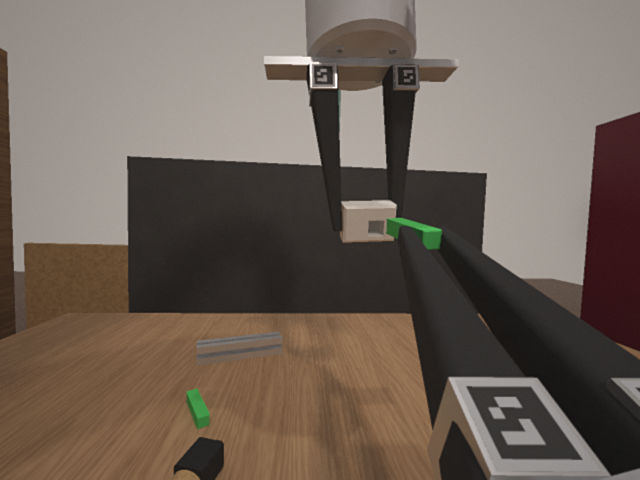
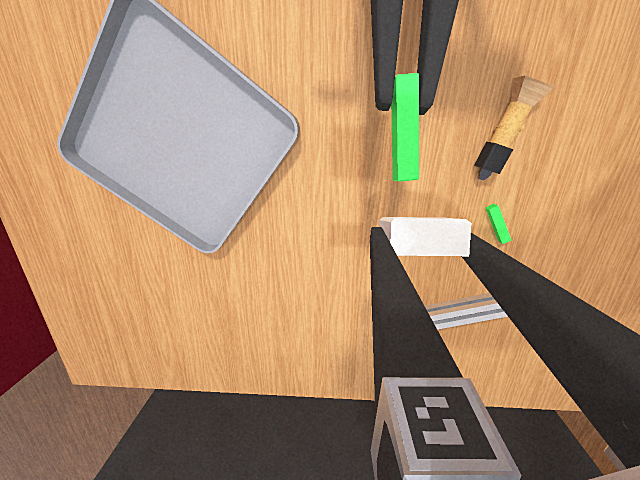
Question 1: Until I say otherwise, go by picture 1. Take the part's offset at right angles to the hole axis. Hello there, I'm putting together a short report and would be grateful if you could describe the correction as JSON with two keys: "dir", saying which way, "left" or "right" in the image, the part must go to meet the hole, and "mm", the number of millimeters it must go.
{"dir": "left", "mm": 5.3}

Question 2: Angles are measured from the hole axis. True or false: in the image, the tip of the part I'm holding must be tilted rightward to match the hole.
True

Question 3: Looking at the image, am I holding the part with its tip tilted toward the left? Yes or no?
Yes

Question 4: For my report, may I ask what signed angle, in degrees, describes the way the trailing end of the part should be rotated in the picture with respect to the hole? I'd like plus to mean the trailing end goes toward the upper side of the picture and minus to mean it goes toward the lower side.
-7°

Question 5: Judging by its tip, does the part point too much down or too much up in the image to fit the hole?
down

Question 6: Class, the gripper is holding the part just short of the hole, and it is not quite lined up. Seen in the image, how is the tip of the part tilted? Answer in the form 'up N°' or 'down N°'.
down 7°

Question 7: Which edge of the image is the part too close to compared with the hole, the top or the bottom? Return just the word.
top

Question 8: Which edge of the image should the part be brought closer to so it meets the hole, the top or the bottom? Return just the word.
bottom
